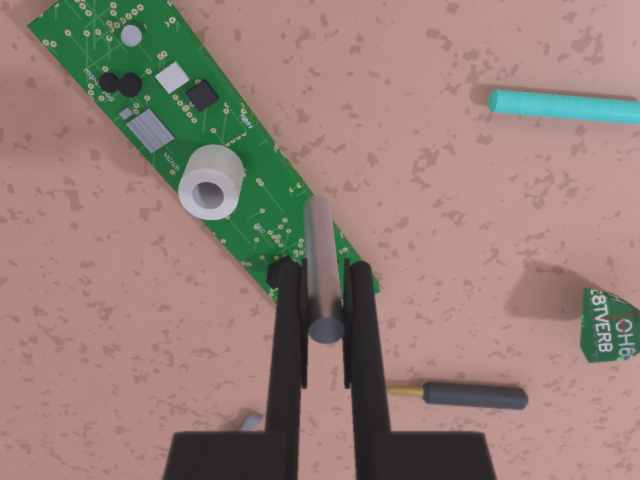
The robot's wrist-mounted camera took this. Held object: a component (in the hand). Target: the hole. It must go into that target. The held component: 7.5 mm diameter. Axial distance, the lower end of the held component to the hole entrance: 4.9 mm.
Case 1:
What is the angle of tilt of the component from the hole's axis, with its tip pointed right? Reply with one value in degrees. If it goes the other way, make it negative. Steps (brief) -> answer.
Tip at (316, 207)
30 mm back along its center line: (322, 276)
If it were straight, that would be at (316, 276)
The difference has a component of 6.0 px right
At about 4.34 px/mm, that's 6.0 / 4.34 = 1.4 mm
Its tail end leans asin(1.4 / 30) = 3° that way, so its tip points left
Answer: -3

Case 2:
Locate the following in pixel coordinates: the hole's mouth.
(208, 195)

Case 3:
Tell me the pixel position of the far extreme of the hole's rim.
(206, 209)

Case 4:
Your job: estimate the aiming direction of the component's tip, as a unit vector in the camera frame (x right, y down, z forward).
[-0.05, -0.58, 0.81]

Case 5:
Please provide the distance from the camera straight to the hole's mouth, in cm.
16.4 cm

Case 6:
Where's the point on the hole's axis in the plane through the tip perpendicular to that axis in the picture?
(205, 205)

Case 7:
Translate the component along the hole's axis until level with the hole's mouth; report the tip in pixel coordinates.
(317, 198)
